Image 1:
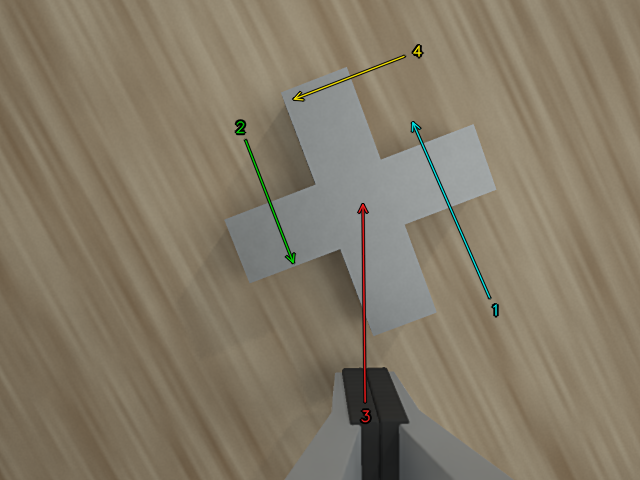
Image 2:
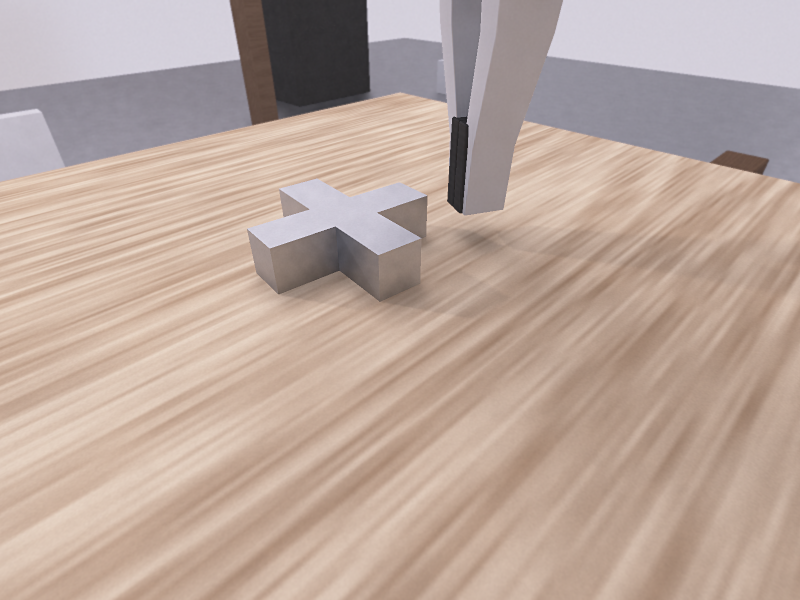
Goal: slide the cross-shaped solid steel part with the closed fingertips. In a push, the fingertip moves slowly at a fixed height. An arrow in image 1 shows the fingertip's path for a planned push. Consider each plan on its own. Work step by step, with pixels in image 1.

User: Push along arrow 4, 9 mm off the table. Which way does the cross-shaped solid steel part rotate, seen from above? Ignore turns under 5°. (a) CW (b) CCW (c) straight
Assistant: Center of mass: (357, 203)
Path: (404, 56) to (294, 99)
Looking along the push, its line passes 35 mm right of the center of mass.
Pushing on the right turns it counterclockwise.
Answer: b

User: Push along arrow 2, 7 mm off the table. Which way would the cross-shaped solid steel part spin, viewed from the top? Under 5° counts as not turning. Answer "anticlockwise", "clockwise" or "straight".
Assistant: Center of mass: (357, 203)
Path: (245, 140) to (293, 262)
Looking along the push, its line passes 24 mm right of the center of mass.
Pushing on the right turns it counterclockwise.
Answer: anticlockwise
